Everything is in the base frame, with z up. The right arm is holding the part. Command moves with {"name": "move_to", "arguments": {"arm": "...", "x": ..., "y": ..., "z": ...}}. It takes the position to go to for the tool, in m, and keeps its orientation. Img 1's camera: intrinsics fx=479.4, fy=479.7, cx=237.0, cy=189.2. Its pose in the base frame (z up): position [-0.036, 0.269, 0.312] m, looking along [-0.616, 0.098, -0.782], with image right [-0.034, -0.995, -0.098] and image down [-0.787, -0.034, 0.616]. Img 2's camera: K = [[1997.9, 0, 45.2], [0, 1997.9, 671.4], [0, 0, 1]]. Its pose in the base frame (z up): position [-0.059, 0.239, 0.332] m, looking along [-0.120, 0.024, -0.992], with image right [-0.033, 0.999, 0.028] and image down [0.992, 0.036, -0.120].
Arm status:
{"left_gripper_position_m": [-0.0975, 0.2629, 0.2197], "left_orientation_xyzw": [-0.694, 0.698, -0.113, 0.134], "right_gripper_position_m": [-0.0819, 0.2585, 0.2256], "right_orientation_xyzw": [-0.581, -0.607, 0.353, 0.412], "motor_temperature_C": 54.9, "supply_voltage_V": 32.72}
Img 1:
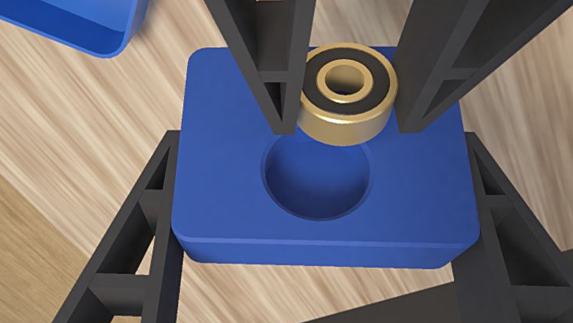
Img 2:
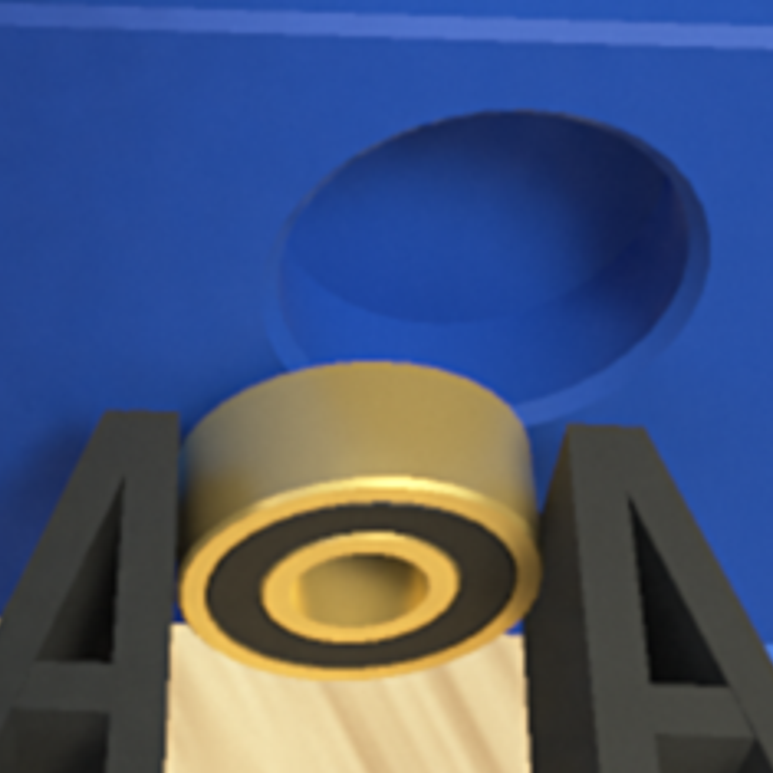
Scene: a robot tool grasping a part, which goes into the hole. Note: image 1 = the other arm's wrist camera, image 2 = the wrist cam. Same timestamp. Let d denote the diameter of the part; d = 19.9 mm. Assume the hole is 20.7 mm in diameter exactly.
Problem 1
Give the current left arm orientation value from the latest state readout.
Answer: [-0.694, 0.698, -0.113, 0.134]
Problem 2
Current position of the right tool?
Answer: [-0.0819, 0.2585, 0.2256]
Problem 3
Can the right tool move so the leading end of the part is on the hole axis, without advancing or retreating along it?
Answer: {"name": "move_to", "arguments": {"arm": "right", "x": -0.0885, "y": 0.2630, "z": 0.2379}}
